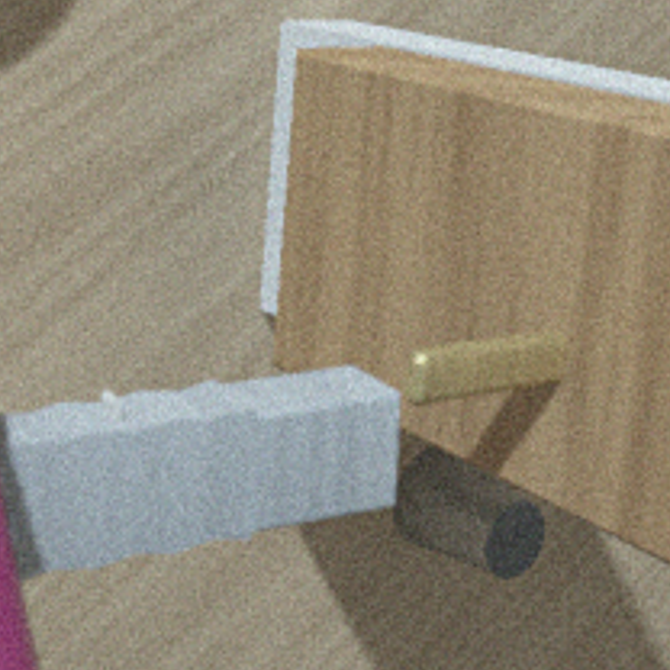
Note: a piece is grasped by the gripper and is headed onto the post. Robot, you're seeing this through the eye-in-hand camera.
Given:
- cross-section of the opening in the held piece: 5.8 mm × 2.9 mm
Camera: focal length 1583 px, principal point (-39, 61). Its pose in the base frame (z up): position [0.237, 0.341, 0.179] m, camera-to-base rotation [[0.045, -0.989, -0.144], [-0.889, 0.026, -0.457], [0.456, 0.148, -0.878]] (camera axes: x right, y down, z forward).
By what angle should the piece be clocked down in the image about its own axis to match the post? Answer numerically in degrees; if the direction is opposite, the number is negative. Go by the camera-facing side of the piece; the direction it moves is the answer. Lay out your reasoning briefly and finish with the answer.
Across its leading end, its midline runs from (371, 490) to (376, 377)
Matched to the post, that would run from (371, 490) to (376, 377)
So it's rolled about 0°
So: 0
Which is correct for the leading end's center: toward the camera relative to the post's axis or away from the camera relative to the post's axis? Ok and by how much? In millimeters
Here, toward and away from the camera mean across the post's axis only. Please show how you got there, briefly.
Leading end at (373, 434), post at (410, 378)
Gap along the axis ≈ 14.5 mm
Pushed straight on, it lands at (495, 413)
Its miss has a component of 75.2 px toward the camera
Scale that way ≈ 7.46 px/mm
Offset = 75.2 / 7.46 = 10.1 mm
So: Toward, 10.1 mm
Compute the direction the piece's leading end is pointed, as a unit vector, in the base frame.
[0.05, -0.99, 0.11]
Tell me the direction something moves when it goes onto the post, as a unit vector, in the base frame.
[0.00, -1.00, 0.00]
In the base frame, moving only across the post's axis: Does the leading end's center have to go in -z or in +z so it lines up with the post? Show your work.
Move down in the image ≈ -4.4 mm, along [-0.90, 0.00, 0.43]
Move away from the camera ≈ 10.1 mm, along [-0.43, 0.00, -0.90]
z: -4.4 × 0.43 + 10.1 × -0.9 = -11.0 mm
So: -z
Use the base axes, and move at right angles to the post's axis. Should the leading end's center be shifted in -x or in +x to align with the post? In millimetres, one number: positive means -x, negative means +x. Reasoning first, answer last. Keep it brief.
Move down in the image ≈ -4.4 mm, along [-0.90, 0.00, 0.43]
Move away from the camera ≈ 10.1 mm, along [-0.43, 0.00, -0.90]
x: -4.4 × -0.9 + 10.1 × -0.43 = -0.4 mm
So: 0.4
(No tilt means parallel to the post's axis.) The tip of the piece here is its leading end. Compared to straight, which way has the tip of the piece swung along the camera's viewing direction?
Toward the camera
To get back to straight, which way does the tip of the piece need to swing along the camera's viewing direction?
Away from the camera
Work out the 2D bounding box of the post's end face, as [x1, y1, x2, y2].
[405, 357, 416, 399]
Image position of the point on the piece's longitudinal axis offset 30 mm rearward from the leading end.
(60, 487)
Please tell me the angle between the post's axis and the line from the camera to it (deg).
48 degrees
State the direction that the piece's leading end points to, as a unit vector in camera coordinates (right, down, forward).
[0.93, -0.06, 0.35]
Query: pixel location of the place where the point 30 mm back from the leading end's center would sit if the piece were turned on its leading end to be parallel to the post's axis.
(79, 485)
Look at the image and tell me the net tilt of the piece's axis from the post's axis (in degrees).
7 degrees
